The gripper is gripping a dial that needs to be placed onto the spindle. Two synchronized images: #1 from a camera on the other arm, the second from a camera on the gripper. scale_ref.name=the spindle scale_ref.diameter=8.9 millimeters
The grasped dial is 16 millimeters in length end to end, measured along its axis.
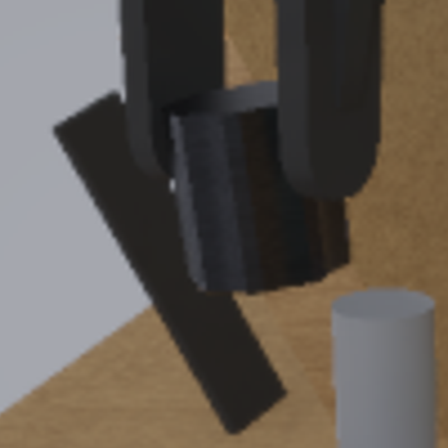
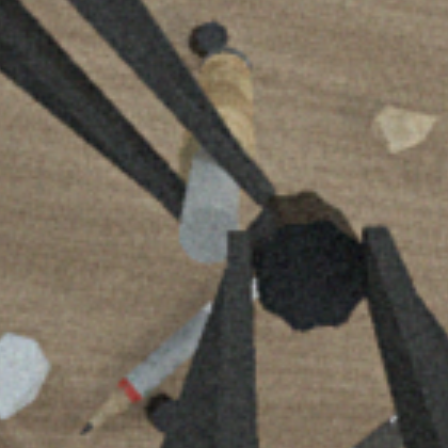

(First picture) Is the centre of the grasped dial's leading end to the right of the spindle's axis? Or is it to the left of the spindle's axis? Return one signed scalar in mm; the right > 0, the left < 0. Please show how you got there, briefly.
Leading end at (270, 269), spindle at (382, 303)
Gap along the axis ≈ 1.1 mm
Pushed straight on, it lands at (271, 280)
Its miss has a component of 110.4 px to the left
Scale that way ≈ 11.09 px/mm
Offset = 110.4 / 11.09 = 10.0 mm
So: -10.0

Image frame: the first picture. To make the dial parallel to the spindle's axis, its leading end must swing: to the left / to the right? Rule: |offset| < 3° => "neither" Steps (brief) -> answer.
Leading end at (270, 269)
10 mm back along its center line: (255, 166)
If it were straight, that would be at (264, 165)
The difference has a component of 8.7 px to the left
At about 10.92 px/mm, that's 8.7 / 10.92 = 0.8 mm
Its rear end leans asin(0.8 / 10) = 5° that way, so its leading end points to the right
So: Left

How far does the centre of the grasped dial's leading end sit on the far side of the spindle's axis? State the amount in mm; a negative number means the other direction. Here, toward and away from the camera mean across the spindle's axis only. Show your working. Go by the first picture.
The first picture: leading end at (270, 269), spindle at (382, 303)
The second picture: leading end at (298, 240), spindle at (208, 235)
Let g be the gap along the axis, d the offset away from the first picture's camera, and s the offset to the right in the first picture
s ≈ -9.9 mm
In the first picture it looks 3.6 mm out along the axis: 0.95 g + 0.31 d + 0.01 s = 3.6
In the second picture it looks 13.1 mm across the axis (right is positive): 0.72 d - 0.7 s = 13.1
Solving: g = 1.1 mm, d = 8.6 mm
So: 8.6
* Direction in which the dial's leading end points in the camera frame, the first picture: [0.16, 0.94, 0.30]
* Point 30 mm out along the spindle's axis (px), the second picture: (199, 318)
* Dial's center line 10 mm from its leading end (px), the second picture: (306, 261)
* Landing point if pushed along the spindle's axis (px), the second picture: (297, 237)
